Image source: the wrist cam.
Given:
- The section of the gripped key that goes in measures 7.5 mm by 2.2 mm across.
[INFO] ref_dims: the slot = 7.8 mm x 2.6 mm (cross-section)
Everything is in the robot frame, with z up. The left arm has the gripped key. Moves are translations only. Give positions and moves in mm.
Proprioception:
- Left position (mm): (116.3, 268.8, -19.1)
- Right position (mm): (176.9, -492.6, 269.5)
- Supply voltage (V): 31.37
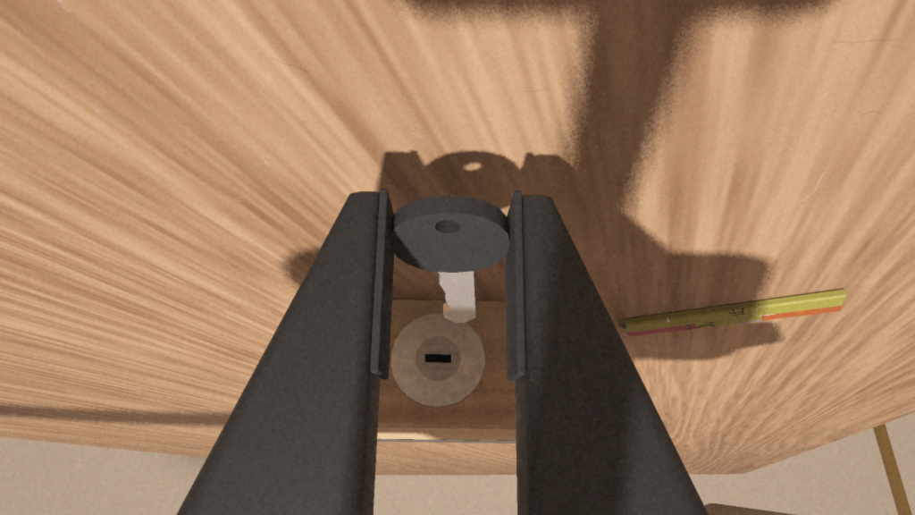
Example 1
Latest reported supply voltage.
31.37 V
